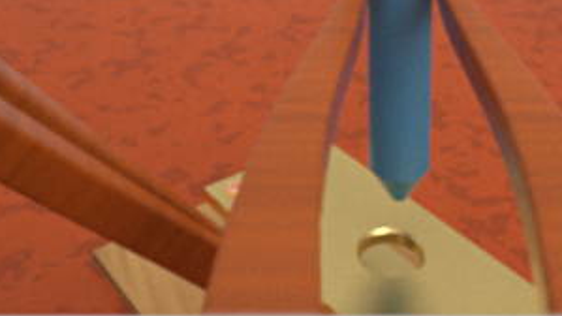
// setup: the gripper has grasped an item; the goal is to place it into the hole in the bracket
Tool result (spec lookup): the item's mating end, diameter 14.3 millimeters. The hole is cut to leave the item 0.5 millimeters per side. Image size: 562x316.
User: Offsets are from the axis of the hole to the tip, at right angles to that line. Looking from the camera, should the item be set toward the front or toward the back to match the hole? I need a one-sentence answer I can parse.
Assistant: It should be set toward the front.

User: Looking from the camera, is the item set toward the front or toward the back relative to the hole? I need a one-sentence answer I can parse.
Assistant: It is set toward the back.

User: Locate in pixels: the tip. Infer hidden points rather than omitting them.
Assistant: (398, 197)

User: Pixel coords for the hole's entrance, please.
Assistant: (391, 251)

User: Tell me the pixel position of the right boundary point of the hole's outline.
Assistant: (424, 254)

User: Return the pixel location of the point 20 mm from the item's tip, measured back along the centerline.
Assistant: (399, 118)

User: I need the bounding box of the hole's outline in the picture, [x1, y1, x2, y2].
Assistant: [358, 230, 424, 275]

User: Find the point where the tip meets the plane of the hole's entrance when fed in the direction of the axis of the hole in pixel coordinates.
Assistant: (396, 238)

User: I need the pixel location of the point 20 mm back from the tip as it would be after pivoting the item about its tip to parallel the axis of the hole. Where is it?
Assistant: (403, 119)
